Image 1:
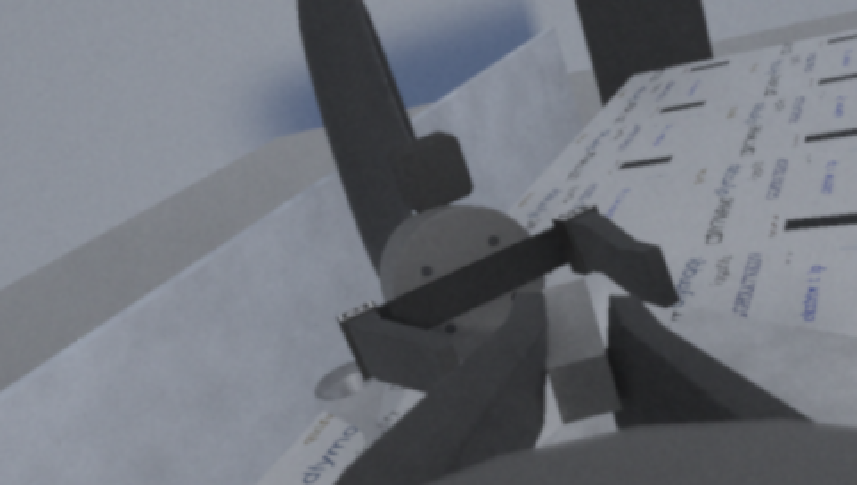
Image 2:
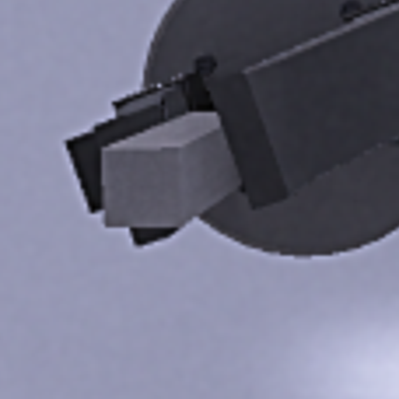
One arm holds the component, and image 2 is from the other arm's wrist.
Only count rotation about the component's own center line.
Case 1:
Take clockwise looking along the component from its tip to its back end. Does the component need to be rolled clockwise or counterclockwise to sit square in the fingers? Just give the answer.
counterclockwise
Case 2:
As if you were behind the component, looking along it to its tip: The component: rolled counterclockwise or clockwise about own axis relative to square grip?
counterclockwise
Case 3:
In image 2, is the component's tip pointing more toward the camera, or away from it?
toward
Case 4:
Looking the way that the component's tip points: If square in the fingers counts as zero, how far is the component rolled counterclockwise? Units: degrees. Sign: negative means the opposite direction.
18
